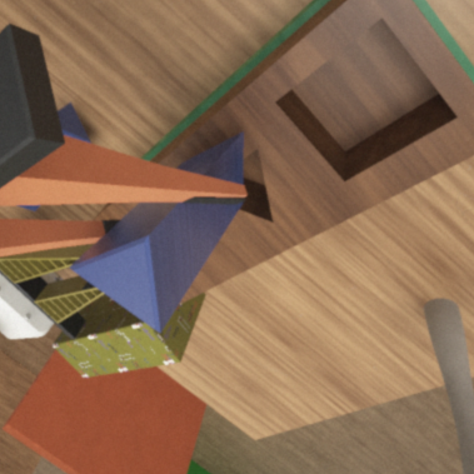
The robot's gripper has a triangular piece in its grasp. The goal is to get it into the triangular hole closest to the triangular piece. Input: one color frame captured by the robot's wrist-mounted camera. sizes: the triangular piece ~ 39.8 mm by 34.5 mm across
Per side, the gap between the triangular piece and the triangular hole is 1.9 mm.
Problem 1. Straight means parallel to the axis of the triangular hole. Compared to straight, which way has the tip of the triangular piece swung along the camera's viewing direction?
Away from the camera
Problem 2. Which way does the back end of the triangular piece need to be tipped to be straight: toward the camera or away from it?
The back end needs to be tipped away from the camera.
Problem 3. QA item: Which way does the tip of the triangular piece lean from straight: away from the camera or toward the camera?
The tip leans 3.6° away from the camera.
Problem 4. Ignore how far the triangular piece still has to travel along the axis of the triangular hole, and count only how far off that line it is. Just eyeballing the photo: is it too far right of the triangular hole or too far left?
It's too far left.
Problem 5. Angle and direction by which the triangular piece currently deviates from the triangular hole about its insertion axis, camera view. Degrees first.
10.5° clockwise
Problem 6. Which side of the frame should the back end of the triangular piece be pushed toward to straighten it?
Right
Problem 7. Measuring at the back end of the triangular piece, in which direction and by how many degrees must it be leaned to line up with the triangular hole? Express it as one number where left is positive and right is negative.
-6.8°
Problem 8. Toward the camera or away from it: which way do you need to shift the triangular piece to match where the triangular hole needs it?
Away
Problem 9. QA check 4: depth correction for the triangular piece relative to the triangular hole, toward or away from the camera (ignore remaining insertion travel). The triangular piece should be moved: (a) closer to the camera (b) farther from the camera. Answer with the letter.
b
